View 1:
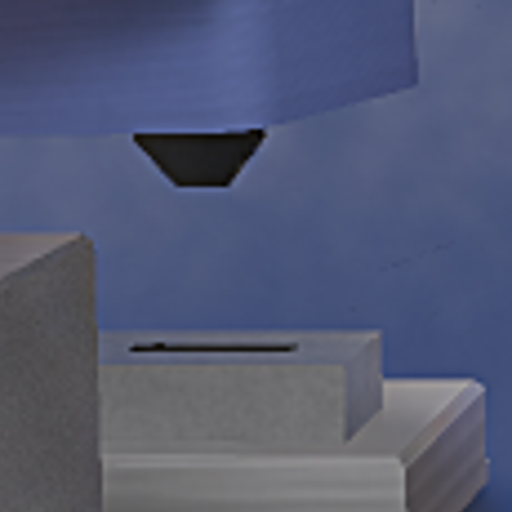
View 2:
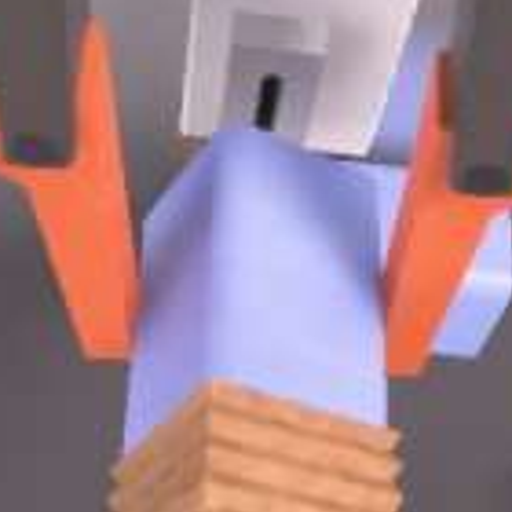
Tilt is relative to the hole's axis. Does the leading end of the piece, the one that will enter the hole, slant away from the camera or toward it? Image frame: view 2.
away
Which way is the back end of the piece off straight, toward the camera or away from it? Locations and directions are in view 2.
Toward the camera, by 3°.
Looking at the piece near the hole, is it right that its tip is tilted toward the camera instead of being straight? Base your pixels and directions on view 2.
No
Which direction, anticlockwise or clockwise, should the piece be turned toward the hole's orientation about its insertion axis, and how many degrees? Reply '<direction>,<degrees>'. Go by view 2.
anticlockwise,22
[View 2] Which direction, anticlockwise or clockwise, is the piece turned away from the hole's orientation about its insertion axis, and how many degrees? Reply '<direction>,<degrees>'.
clockwise,22
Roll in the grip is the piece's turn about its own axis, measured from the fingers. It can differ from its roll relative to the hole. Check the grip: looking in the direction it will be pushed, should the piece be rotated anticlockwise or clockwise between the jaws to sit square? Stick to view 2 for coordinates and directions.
It should be rotated anticlockwise between the jaws.
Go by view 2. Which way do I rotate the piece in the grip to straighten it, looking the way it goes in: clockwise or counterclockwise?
counterclockwise
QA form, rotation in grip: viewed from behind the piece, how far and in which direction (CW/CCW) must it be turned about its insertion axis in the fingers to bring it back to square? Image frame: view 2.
27° CCW
